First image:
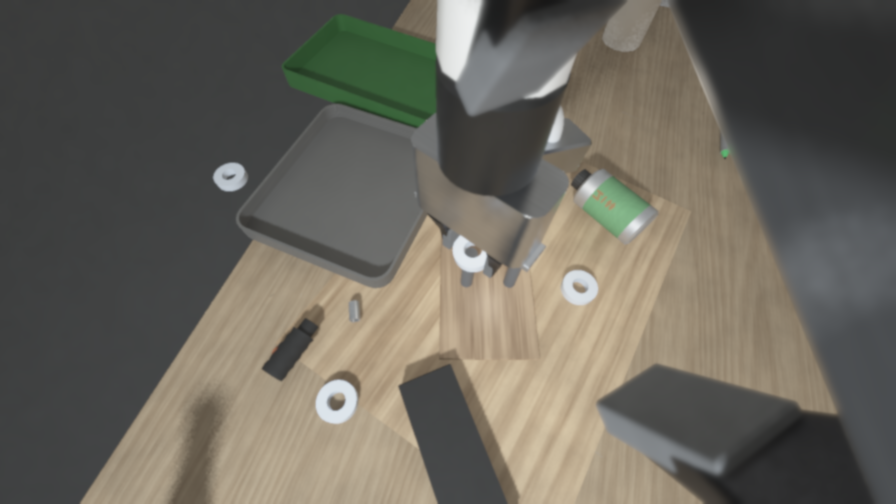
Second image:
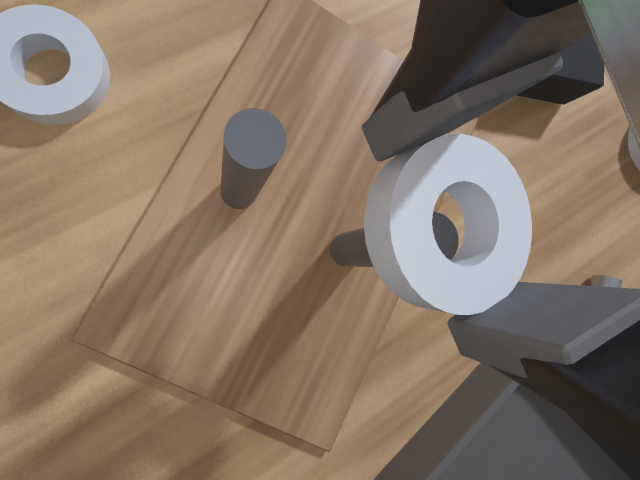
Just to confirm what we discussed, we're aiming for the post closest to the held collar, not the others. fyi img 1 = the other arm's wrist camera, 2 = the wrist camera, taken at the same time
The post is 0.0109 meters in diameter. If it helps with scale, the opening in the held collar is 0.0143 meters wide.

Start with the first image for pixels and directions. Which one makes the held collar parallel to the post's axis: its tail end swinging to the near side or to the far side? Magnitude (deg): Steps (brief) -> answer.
Leading end at x=473, y=253
10 mm back along its center line: x=472, y=248
If it were straight, that would be at x=474, y=247
The difference has a component of 0.9 px to the near side
At about 1.19 px/mm, that's 0.9 / 1.19 = 0.8 mm
Its tail end leans asin(0.8 / 10) = 5° that way, so its leading end points to the far side
Final answer: Far side, 5 degrees

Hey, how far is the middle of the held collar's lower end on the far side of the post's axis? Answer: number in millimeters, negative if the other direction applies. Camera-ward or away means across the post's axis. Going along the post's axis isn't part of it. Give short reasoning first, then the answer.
The first image: leading end at x=473, y=253, post at x=470, y=253
The second image: leading end at x=434, y=226, post at x=433, y=239
Let g be the gap along the axis, d the offset away from the first image's camera, and s the offset to the right in the first image
s ≈ 2.3 mm
In the first image it looks 0.3 mm out along the axis: 0.47 g + 0.88 d - 0.01 s = 0.3
In the second image it looks 0.5 mm out along the axis: 0.5 g - 0.59 d - 0.63 s = 0.5
Solving: g = 2.7 mm, d = -1.1 mm
Final answer: -1.1
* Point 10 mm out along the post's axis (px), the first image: x=471, y=247
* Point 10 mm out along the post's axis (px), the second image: x=463, y=236
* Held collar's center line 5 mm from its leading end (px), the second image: x=453, y=225
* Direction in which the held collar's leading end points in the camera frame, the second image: [-0.39, 0.05, 0.92]
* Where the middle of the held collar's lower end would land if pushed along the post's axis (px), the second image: x=427, y=228
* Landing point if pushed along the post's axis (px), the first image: x=473, y=255

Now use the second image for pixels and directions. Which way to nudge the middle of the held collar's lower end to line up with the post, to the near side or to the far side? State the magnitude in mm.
Far side, 0.9 mm
